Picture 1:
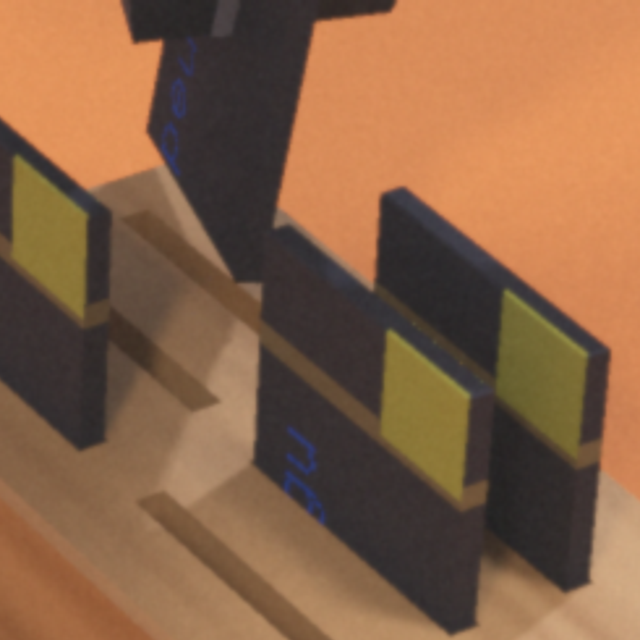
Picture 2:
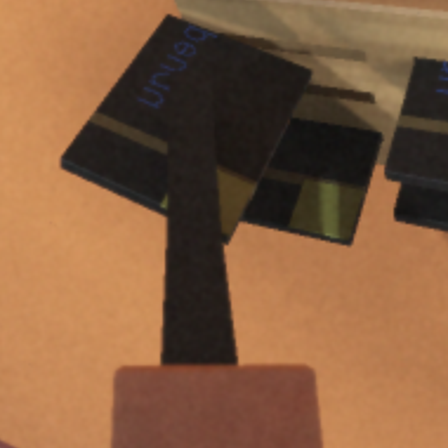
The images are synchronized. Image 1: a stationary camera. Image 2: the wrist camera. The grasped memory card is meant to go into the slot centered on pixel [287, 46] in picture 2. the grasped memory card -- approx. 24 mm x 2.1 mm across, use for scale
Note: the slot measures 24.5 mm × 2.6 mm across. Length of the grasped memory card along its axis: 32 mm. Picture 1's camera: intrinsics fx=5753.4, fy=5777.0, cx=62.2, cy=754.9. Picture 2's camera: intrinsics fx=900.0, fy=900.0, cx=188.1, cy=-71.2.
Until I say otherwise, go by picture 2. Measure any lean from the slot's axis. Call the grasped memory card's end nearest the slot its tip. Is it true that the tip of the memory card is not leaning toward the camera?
Yes

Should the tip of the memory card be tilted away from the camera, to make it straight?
No

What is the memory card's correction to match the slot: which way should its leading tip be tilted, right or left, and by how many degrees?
Left, 4.9 degrees

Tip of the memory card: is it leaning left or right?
Right.

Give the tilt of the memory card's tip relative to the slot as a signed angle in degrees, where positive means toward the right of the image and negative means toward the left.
+4.9°

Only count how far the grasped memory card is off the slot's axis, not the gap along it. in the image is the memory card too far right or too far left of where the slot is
too far left

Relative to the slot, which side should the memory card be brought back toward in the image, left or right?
Right

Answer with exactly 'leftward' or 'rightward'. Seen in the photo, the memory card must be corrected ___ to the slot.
rightward

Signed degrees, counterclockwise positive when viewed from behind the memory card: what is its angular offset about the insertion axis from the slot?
-17.9
